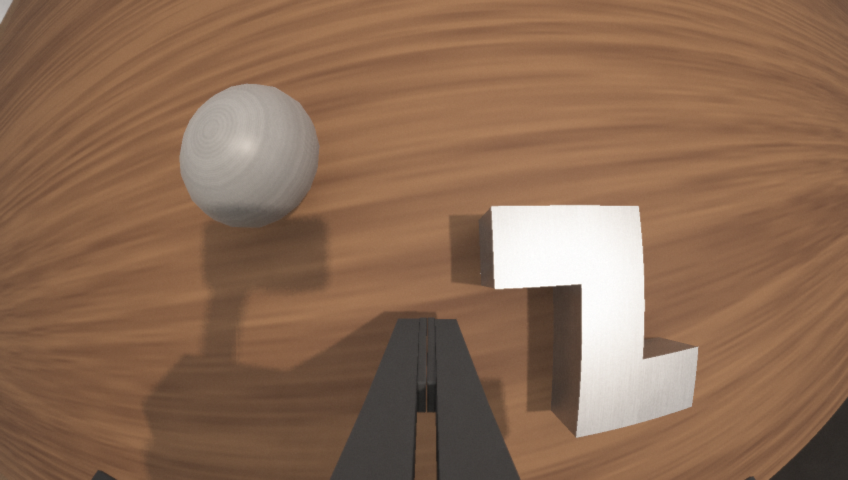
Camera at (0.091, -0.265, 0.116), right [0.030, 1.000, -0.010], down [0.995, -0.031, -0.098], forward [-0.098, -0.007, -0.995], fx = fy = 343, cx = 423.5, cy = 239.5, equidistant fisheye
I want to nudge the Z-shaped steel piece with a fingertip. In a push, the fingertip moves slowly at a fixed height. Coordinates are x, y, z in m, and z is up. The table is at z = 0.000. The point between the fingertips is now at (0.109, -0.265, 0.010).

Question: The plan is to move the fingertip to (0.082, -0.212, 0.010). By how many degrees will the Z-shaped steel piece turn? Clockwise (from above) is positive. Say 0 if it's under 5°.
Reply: 31
